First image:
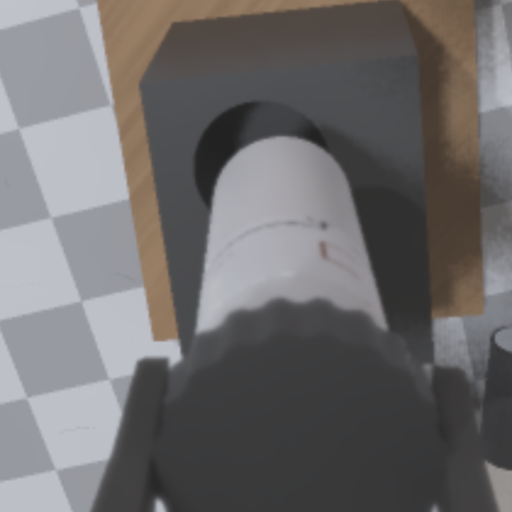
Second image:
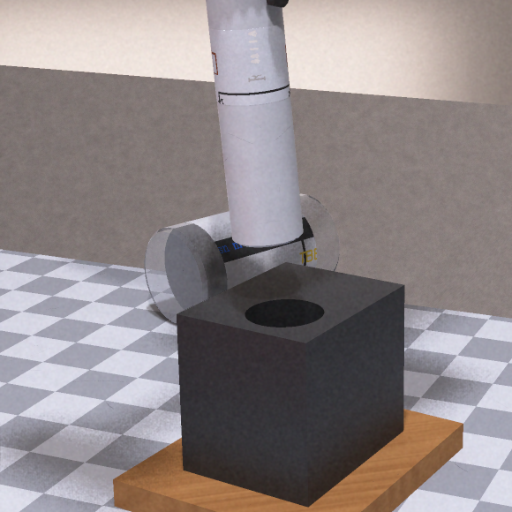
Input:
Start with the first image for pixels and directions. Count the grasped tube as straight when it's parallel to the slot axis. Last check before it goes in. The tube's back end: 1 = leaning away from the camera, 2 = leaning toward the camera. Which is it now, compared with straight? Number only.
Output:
2
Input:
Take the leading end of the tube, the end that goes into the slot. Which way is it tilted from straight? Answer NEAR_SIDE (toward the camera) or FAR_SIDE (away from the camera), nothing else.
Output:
FAR_SIDE
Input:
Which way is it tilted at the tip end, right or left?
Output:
left
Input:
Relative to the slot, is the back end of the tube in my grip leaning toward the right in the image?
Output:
Yes
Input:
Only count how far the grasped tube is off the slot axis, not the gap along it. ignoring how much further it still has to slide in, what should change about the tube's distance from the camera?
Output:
make it farther
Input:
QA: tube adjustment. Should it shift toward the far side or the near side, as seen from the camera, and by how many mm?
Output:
Far side, 3 mm
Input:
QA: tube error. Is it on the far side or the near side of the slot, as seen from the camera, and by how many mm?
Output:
Near side, 3 mm
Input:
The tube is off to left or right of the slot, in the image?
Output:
Right
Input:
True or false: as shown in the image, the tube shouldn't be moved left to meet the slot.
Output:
False
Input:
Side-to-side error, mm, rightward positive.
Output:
5 mm
